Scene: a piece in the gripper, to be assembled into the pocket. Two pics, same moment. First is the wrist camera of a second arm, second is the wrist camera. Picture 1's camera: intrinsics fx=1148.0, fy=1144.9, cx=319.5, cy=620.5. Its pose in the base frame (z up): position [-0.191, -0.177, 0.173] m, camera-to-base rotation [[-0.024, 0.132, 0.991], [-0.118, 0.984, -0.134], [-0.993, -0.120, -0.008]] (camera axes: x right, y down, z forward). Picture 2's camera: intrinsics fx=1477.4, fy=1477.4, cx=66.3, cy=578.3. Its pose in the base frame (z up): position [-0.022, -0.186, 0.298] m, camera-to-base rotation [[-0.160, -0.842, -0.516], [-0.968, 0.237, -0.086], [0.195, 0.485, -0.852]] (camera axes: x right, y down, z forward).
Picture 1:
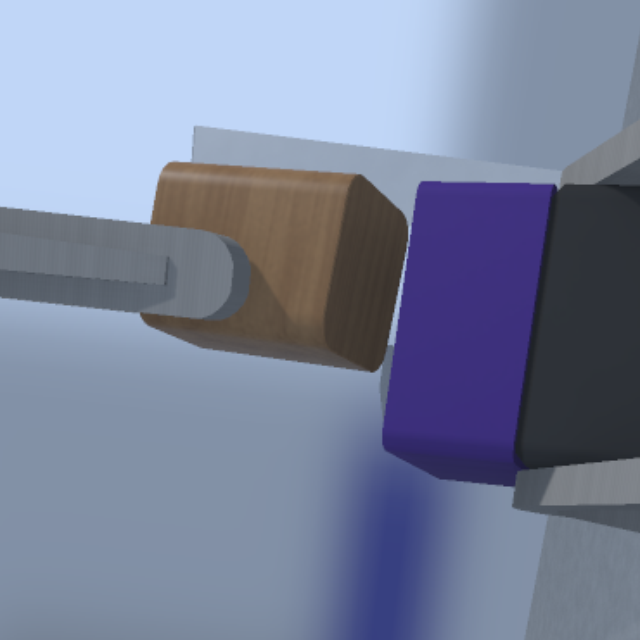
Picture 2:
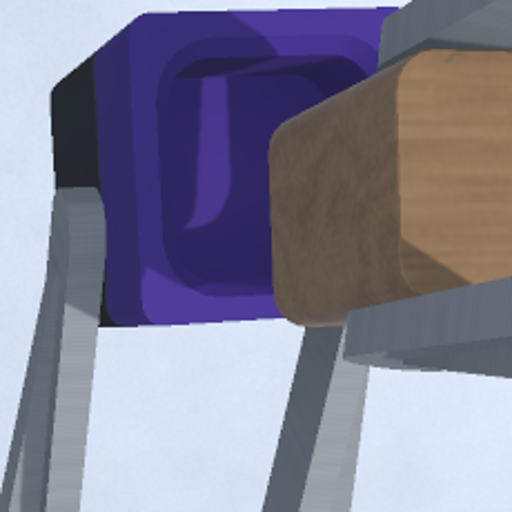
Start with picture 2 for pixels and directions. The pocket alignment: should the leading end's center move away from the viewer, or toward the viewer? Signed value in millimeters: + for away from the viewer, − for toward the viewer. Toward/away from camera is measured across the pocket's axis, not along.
-4.4
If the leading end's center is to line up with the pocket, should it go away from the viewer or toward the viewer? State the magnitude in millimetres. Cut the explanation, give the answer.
toward, 4.4 mm
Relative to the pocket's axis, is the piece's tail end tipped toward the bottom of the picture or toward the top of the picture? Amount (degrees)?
up, 3°
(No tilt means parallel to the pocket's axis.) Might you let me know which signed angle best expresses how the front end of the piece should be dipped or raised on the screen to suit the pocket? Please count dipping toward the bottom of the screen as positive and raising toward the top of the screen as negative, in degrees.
-3°
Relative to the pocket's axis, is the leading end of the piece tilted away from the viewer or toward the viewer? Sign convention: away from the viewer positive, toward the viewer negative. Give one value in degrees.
-5
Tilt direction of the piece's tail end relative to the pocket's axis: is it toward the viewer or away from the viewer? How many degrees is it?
away, 5°
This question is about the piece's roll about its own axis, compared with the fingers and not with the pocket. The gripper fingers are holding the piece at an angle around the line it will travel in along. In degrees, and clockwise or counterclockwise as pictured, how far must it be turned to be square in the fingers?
9 degrees, clockwise
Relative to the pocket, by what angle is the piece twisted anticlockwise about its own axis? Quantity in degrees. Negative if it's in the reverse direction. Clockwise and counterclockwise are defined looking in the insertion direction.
-2
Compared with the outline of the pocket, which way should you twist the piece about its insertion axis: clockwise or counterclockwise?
Twist it counterclockwise.
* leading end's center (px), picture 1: (368, 279)
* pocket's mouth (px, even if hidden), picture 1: (432, 344)
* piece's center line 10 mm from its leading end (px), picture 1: (290, 270)
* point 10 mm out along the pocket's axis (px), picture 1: (351, 338)
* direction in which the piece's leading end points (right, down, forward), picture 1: [0.89, 0.22, -0.39]
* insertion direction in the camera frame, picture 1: [0.93, 0.15, -0.33]
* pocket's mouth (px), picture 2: (280, 166)
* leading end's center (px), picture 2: (364, 222)
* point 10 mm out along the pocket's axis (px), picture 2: (318, 154)
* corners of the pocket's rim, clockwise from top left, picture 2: (170, 56), (379, 50), (384, 271), (180, 283)
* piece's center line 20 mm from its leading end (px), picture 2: (481, 184)
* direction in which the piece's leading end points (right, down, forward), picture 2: [-0.27, -0.08, 0.96]
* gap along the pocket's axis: 6.8 mm
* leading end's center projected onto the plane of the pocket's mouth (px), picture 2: (336, 227)
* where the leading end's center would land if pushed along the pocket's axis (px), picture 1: (426, 281)
